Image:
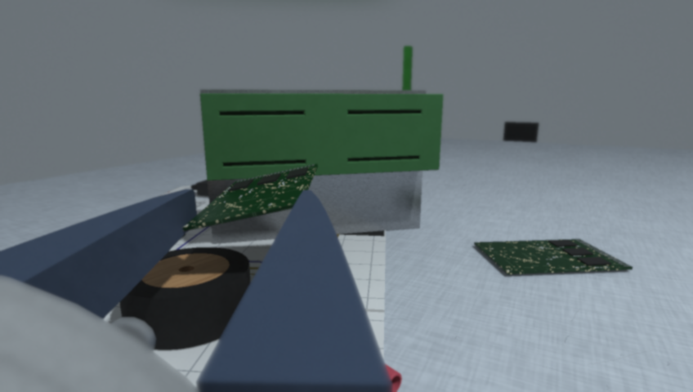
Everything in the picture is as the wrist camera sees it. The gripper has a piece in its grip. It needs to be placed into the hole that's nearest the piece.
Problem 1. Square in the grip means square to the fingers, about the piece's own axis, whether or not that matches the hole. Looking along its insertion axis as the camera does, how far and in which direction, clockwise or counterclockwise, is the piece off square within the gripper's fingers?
It's 12.8° counterclockwise off square in the fingers.
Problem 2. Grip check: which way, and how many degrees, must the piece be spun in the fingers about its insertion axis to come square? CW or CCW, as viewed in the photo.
CW 12.8°
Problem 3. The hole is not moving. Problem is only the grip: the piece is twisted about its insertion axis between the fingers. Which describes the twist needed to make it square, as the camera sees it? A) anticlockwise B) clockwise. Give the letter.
B
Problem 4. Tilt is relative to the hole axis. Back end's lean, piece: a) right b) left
b
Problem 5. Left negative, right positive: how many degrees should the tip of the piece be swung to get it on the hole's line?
-15.0°
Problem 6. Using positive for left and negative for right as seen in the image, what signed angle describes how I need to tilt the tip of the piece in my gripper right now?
15.0°
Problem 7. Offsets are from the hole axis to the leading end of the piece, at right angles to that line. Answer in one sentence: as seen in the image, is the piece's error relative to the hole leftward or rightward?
Its error is rightward.
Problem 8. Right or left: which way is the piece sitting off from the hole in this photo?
right
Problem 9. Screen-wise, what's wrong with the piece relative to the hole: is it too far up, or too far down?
It's too far down on the screen.
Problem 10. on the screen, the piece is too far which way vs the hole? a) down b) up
a
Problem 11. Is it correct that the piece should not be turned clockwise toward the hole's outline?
No
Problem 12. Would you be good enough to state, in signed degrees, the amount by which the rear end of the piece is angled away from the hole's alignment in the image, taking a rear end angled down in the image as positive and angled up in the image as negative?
+2.2°
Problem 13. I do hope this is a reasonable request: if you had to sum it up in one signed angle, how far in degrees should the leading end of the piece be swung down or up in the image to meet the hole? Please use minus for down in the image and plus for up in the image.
-2.2°
